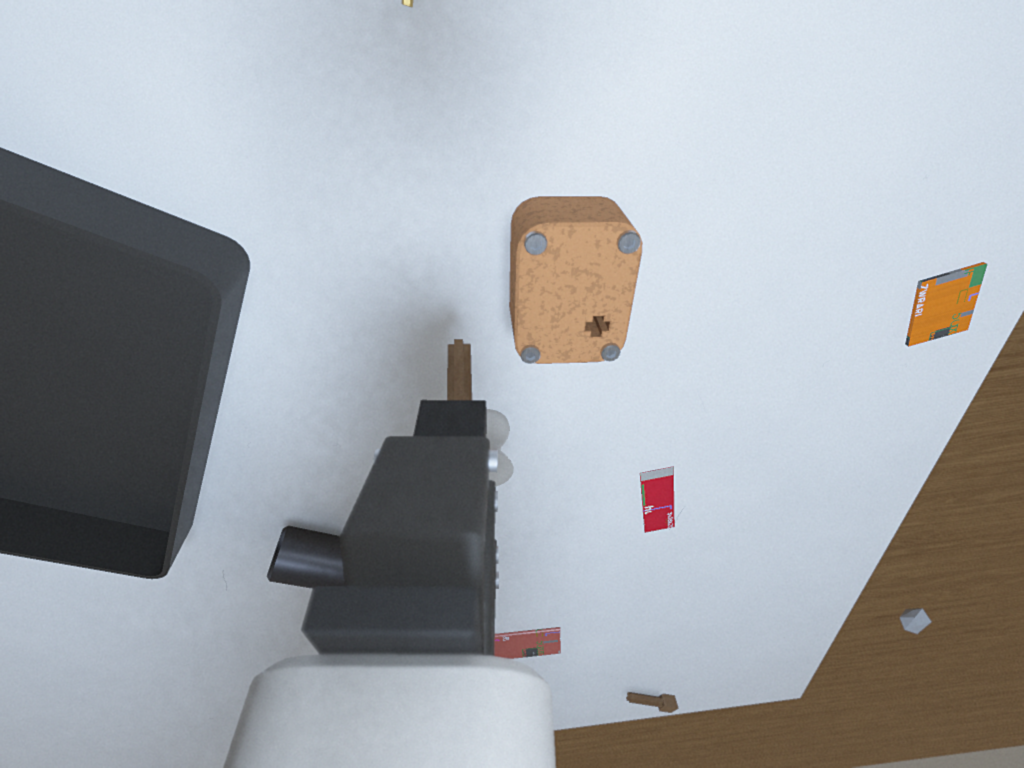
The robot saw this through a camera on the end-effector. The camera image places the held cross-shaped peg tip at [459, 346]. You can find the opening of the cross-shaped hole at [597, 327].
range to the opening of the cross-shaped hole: 17.3 cm
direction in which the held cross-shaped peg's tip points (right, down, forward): [-0.07, -0.79, 0.61]
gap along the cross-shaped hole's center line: 8 mm
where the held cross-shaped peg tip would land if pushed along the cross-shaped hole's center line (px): [459, 333]

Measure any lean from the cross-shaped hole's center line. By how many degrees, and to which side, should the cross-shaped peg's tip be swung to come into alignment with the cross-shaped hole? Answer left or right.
3 degrees, left

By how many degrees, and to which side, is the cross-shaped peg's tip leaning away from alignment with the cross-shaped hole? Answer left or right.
3 degrees, right

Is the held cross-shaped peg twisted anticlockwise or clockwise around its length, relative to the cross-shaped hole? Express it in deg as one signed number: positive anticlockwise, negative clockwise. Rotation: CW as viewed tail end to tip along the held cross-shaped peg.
+1

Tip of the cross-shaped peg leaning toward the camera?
Yes
